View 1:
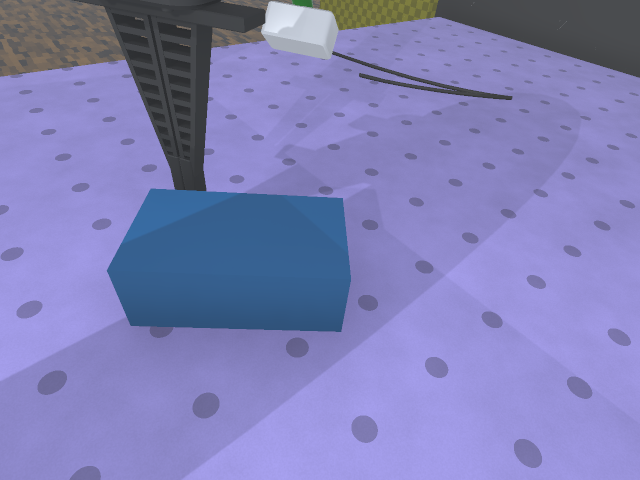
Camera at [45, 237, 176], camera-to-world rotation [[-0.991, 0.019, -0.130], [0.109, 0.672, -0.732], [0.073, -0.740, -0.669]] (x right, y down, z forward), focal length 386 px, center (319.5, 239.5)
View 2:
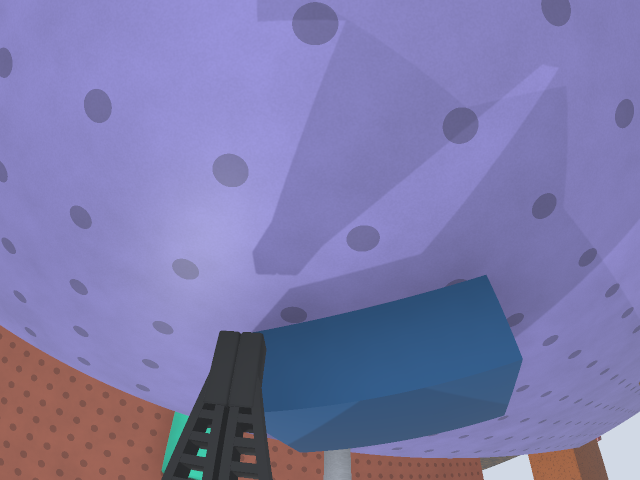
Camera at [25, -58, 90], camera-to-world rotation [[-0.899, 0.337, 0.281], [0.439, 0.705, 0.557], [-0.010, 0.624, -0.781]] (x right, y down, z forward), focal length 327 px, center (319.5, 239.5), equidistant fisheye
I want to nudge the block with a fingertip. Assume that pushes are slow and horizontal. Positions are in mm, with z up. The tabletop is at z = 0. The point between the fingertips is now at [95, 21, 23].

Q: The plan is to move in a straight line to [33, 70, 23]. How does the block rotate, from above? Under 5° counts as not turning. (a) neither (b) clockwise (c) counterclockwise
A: b
